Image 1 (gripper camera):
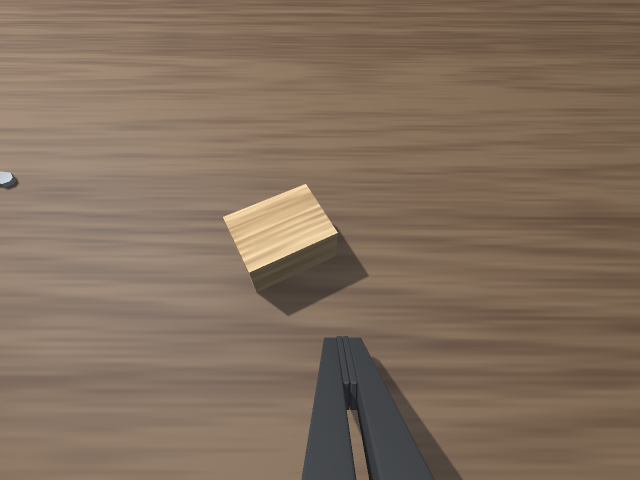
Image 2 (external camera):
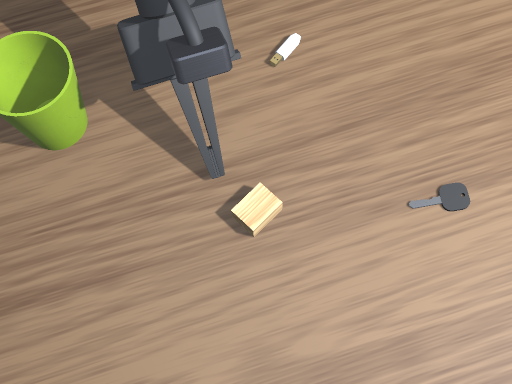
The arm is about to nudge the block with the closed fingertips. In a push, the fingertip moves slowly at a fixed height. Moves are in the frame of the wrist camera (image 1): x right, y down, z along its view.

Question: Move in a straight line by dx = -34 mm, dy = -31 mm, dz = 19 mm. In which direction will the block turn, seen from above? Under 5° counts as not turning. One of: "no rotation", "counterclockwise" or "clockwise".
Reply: clockwise
